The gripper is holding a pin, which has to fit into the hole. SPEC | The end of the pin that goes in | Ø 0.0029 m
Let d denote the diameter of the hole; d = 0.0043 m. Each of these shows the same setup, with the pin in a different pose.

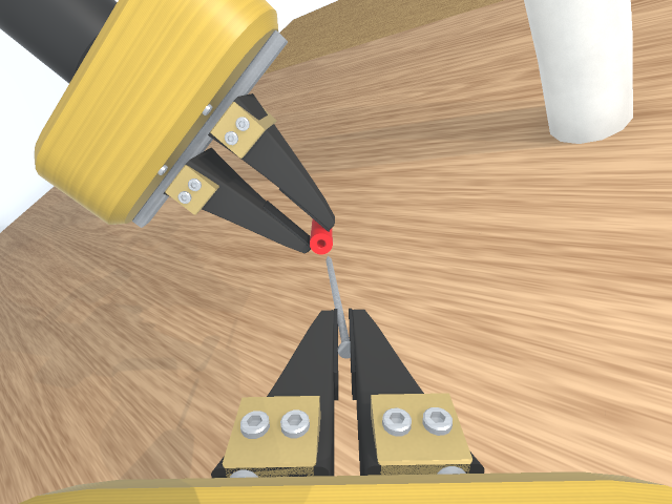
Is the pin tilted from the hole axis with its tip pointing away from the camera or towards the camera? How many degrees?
0 degrees

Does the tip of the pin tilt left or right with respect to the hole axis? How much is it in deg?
5 degrees left

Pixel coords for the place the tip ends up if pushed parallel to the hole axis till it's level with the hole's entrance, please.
(328, 248)

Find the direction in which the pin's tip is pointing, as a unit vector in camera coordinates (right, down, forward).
[-0.11, -0.42, 0.90]

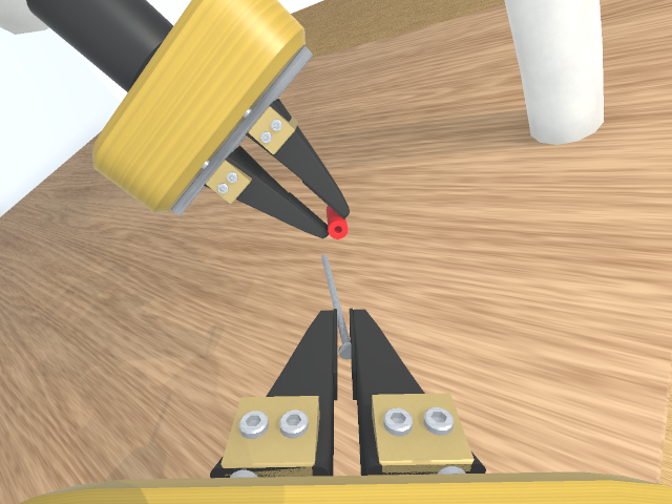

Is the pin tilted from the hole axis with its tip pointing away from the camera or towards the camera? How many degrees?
2 degrees towards

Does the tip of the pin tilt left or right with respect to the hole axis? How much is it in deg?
5 degrees left

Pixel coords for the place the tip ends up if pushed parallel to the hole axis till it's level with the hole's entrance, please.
(321, 224)

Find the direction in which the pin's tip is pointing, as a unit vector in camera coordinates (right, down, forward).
[-0.14, -0.44, 0.88]

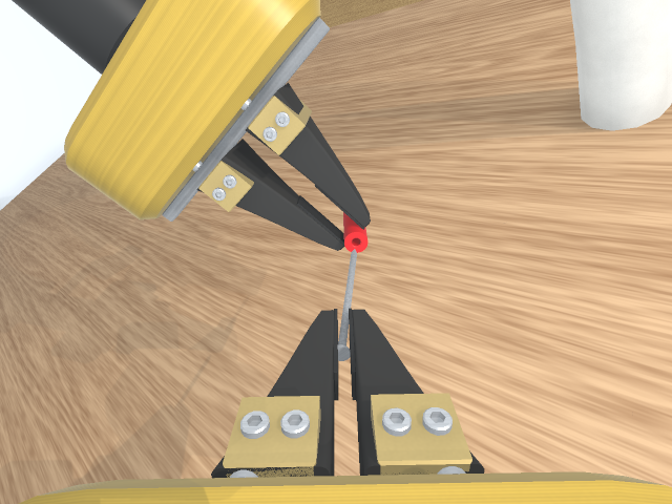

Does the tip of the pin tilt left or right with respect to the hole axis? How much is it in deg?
6 degrees right

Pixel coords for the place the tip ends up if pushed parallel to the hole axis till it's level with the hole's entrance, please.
(354, 244)

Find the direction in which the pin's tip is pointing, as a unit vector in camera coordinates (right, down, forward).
[0.10, -0.49, 0.87]

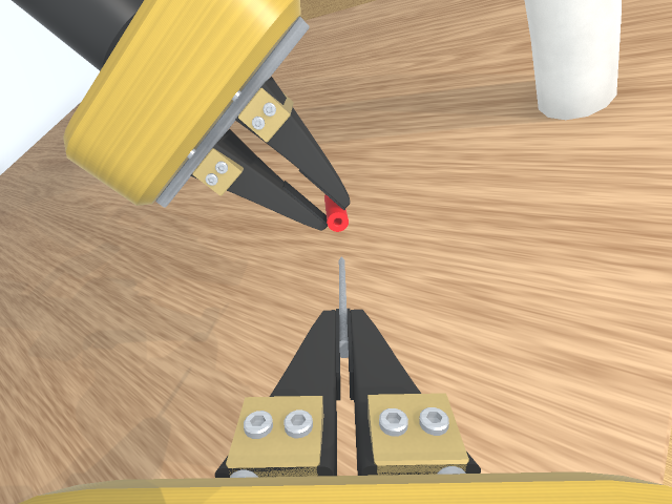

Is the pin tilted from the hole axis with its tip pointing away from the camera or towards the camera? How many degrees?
6 degrees away

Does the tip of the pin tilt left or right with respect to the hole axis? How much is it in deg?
3 degrees right

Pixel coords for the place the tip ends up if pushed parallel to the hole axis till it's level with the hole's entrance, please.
(337, 232)

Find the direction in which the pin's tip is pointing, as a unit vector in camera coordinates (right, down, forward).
[0.00, -0.41, 0.91]

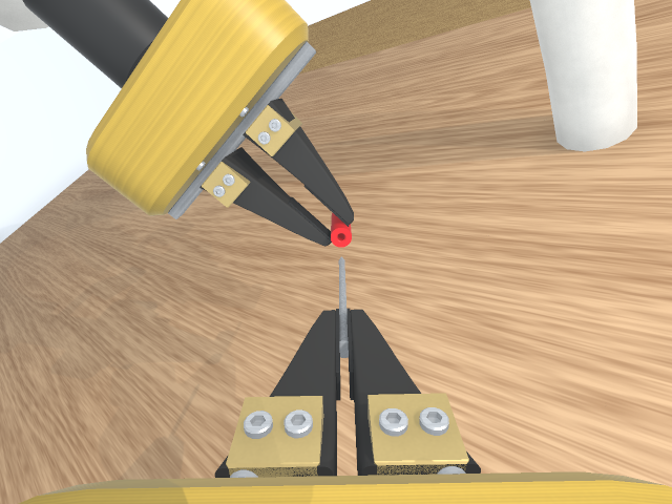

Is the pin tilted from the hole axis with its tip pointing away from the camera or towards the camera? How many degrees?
0 degrees

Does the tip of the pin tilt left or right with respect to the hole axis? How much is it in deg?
0 degrees

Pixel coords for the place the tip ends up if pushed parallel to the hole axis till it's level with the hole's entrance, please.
(341, 237)

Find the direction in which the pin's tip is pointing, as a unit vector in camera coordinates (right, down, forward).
[0.00, -0.41, 0.91]

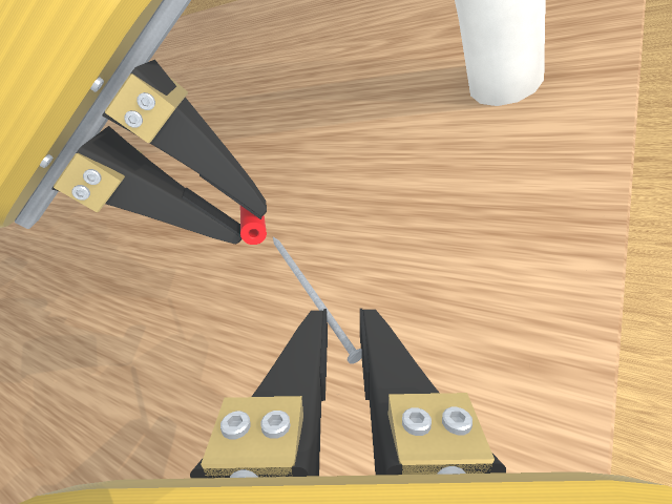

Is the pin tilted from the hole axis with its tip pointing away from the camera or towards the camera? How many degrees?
11 degrees towards

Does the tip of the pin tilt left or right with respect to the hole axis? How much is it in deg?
18 degrees left

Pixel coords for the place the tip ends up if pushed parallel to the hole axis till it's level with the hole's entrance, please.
(272, 231)

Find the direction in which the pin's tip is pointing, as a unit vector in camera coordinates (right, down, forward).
[-0.50, -0.59, 0.63]
